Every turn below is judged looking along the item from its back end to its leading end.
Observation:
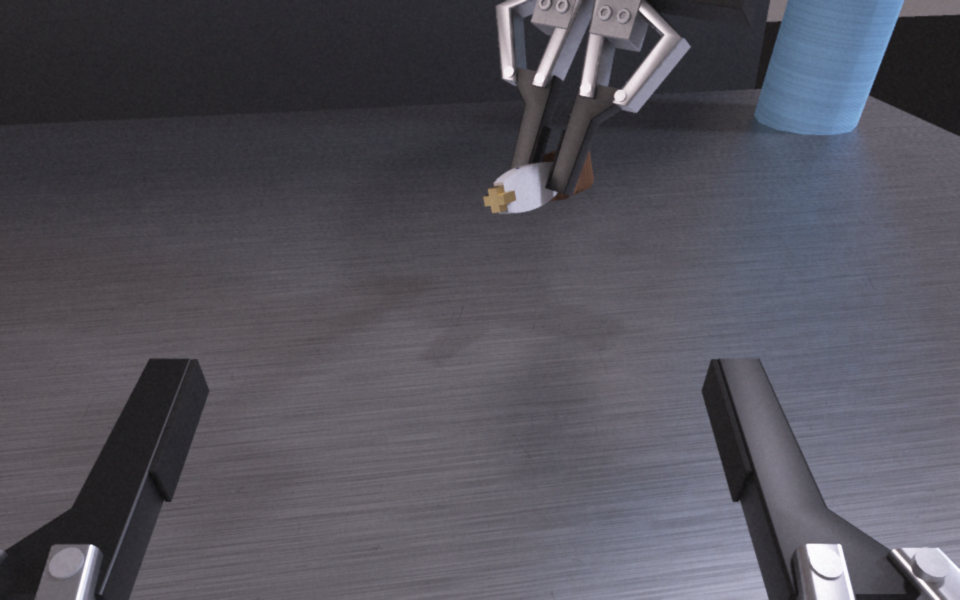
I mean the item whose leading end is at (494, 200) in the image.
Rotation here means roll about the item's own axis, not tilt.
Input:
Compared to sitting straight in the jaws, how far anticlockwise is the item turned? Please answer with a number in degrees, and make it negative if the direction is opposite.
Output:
-20

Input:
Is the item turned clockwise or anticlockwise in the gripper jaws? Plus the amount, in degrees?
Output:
Clockwise, 20°
